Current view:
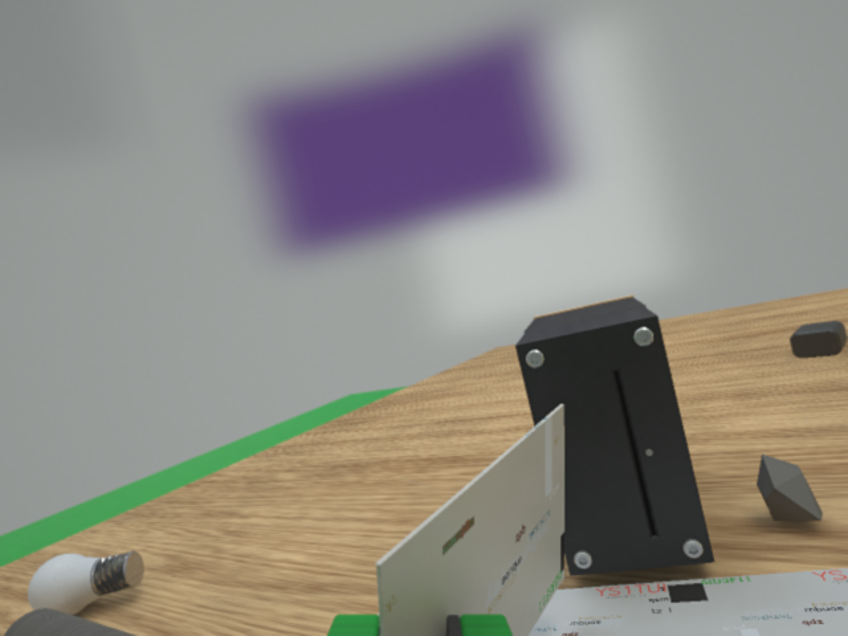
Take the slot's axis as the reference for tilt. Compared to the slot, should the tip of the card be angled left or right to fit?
Left.

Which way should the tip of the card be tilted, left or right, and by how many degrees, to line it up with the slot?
Left, 18 degrees

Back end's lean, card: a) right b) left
b

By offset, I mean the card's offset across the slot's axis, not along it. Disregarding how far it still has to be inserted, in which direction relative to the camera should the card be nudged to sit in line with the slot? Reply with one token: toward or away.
toward

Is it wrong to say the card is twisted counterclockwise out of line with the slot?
Yes

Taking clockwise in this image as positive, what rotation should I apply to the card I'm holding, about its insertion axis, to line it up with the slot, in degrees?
-14°

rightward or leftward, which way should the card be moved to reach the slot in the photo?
rightward

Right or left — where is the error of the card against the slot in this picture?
Left

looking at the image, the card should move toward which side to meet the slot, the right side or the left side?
the right side

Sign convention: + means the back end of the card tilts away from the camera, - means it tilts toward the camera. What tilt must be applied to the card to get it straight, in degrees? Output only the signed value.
-3
